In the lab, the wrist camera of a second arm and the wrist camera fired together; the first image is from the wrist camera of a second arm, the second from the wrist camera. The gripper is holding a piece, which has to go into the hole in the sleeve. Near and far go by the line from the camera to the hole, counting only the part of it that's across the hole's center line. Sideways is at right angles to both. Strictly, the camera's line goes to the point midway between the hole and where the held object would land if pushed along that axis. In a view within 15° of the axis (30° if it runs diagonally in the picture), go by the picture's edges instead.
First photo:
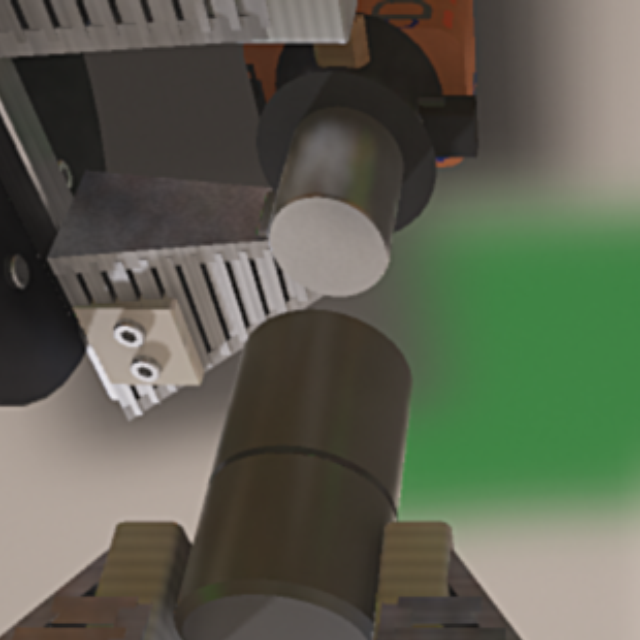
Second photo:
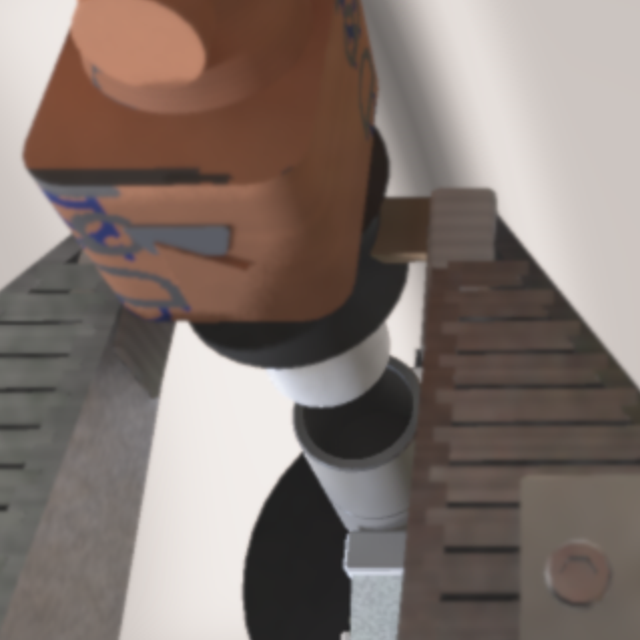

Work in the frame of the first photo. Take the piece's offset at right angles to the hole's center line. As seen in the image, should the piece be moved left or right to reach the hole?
Right
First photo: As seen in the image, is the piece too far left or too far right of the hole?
Too far left
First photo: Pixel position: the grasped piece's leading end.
[328, 249]
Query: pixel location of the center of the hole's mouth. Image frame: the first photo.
[328, 374]
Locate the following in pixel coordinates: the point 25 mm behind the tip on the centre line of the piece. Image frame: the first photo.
[351, 144]
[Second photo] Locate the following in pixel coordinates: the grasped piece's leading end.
[329, 353]
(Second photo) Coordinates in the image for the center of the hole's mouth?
[358, 407]
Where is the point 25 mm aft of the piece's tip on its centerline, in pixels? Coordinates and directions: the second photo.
[286, 246]
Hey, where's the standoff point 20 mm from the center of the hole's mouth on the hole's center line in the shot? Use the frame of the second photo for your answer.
[334, 347]
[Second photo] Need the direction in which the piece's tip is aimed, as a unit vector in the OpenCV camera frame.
[0.01, 0.55, 0.84]
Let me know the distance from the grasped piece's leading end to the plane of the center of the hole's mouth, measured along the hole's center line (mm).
24
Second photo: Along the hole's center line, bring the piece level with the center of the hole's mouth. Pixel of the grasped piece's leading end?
[359, 425]
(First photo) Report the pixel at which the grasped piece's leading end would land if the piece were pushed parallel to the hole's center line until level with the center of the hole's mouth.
[303, 371]
